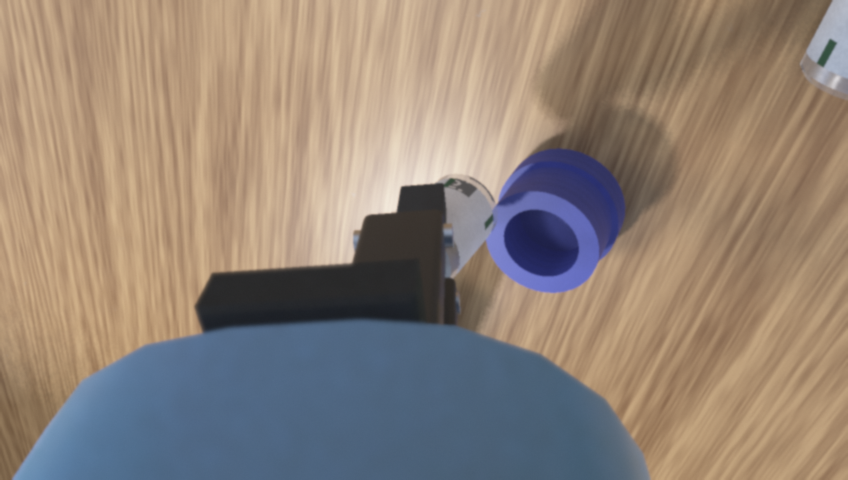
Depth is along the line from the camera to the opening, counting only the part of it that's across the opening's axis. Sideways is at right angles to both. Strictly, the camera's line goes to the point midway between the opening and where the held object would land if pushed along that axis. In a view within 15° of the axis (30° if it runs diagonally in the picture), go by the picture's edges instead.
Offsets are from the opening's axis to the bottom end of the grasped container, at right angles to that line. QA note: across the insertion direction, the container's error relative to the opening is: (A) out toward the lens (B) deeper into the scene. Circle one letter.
A
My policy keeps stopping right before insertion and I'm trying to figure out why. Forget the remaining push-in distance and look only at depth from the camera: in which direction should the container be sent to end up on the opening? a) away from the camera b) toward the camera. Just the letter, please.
a
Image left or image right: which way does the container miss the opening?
Image left
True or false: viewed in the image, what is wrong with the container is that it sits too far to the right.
False
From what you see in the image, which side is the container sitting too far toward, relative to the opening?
The left
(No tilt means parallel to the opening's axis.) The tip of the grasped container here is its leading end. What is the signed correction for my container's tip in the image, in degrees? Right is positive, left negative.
-3°
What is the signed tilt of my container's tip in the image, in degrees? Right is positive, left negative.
3°
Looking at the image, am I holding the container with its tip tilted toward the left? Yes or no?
No
